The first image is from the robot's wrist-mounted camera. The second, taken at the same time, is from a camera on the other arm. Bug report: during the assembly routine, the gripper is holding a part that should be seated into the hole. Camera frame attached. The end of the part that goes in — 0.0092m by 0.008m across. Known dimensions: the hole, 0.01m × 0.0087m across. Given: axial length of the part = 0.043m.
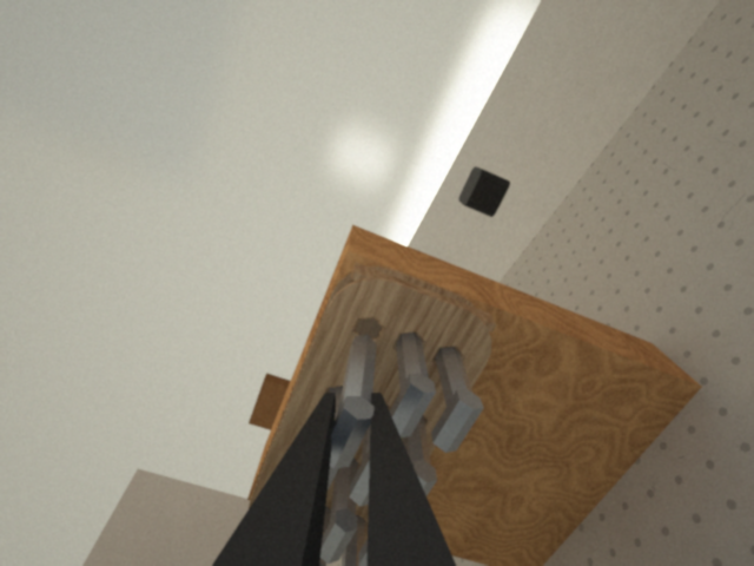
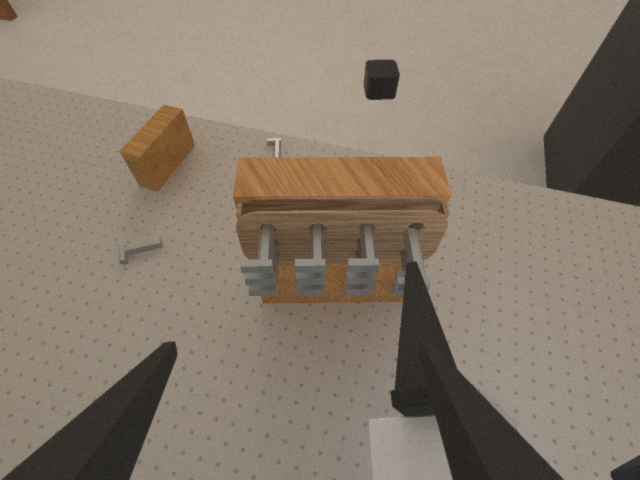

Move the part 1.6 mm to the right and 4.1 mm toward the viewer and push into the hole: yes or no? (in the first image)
No. Tilt the part's tail end 3 deg to the right, pivoting on its tip. Then make that move, and slide it straight in.

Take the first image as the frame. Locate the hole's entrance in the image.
[368, 330]

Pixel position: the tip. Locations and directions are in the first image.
[363, 344]

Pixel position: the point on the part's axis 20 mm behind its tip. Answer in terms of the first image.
[358, 378]

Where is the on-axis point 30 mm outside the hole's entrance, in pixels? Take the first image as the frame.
[367, 384]

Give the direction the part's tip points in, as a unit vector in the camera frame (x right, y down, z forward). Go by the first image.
[0.04, -0.38, 0.92]

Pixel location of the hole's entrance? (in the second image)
[416, 227]

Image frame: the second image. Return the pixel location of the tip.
[409, 231]

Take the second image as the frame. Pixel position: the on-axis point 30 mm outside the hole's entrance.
[423, 268]

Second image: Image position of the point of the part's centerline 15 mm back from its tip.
[413, 250]

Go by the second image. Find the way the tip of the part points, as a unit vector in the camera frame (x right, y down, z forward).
[-0.01, -0.80, 0.60]

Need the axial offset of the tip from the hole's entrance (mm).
2.7 mm

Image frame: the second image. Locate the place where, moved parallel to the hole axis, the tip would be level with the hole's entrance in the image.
[409, 227]

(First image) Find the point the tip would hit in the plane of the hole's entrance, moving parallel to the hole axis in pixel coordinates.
[363, 340]

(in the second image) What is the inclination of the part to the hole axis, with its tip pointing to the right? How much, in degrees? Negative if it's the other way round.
-1
